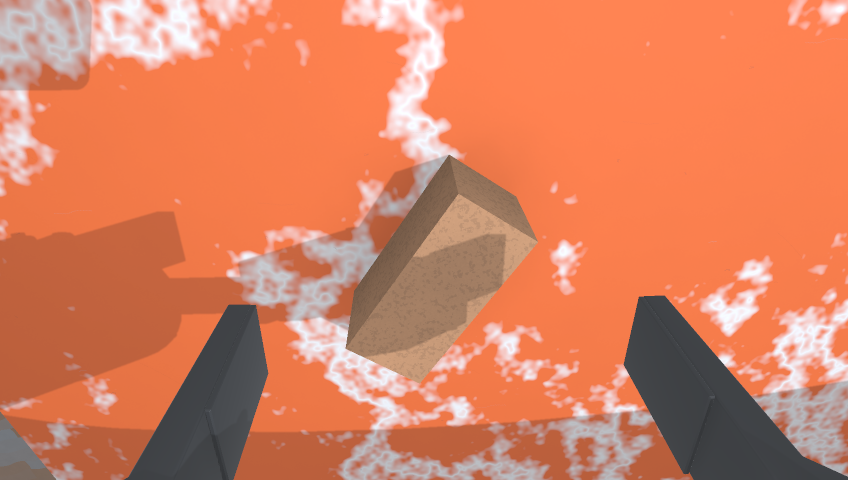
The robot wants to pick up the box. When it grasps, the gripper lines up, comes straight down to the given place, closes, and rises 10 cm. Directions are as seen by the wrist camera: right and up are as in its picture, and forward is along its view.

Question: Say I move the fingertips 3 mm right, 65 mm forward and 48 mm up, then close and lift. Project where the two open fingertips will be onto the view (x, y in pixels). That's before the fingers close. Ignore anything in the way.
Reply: [324, 181] and [573, 177]

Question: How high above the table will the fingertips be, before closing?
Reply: 19 mm

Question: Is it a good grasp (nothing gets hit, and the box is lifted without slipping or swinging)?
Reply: No
